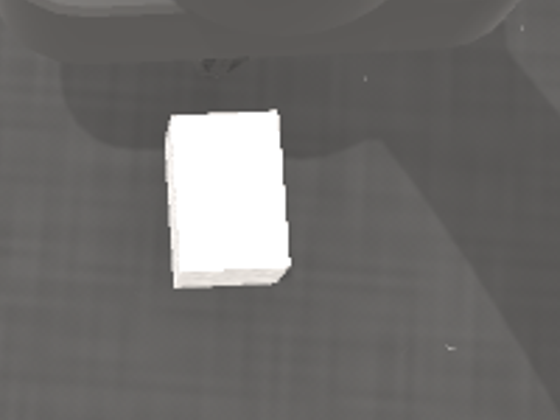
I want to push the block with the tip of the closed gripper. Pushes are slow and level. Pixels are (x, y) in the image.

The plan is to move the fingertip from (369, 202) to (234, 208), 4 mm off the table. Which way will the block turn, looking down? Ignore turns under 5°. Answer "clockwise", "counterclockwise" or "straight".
straight
